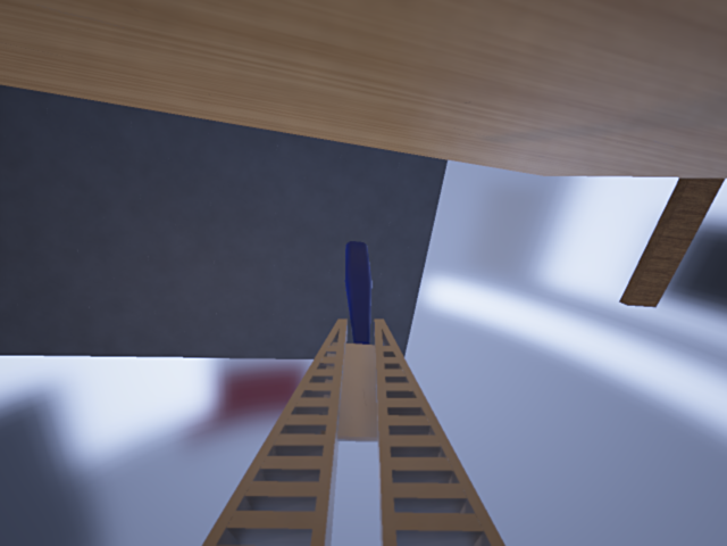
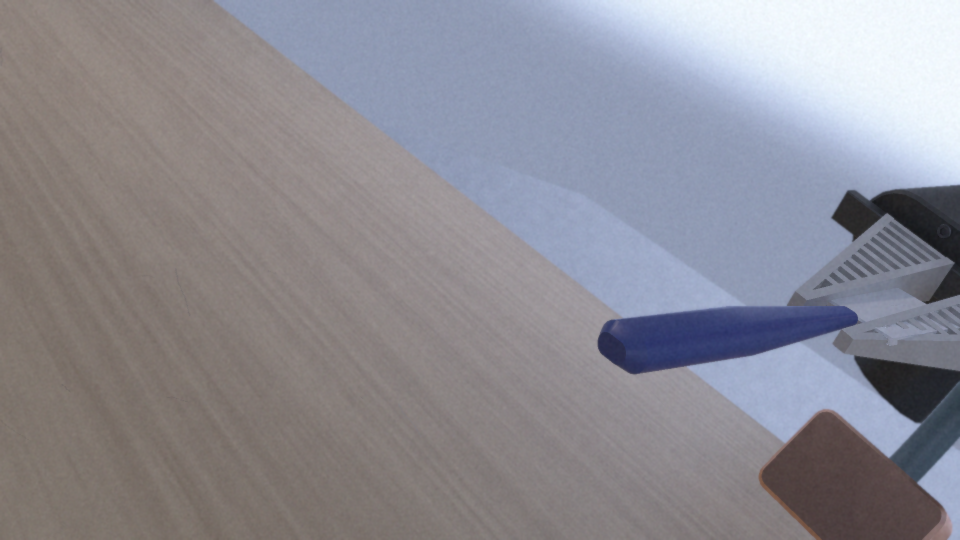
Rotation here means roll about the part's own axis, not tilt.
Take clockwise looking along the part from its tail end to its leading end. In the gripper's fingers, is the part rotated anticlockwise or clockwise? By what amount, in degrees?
9° clockwise

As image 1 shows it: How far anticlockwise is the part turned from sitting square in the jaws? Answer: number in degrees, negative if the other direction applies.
-9

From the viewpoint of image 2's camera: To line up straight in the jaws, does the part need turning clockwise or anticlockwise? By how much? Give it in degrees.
9° clockwise
